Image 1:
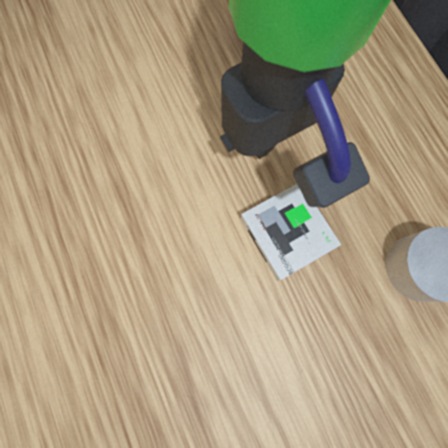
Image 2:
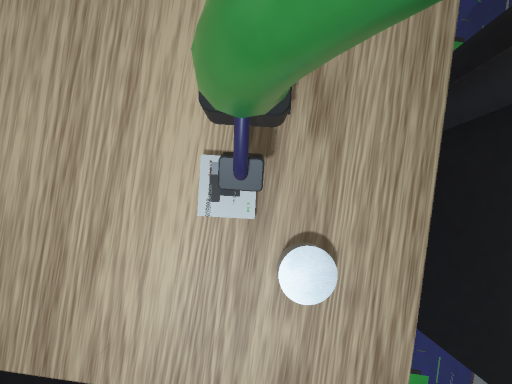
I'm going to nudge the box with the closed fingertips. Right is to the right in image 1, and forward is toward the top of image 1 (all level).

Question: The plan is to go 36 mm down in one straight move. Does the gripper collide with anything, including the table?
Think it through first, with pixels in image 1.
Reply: Path of the gripper's tip: [261, 155] to [258, 167]
Height above the table: 11 mm to -25 mm
After 12 mm, a finger hits the table at [264, 159].
Answer: Yes
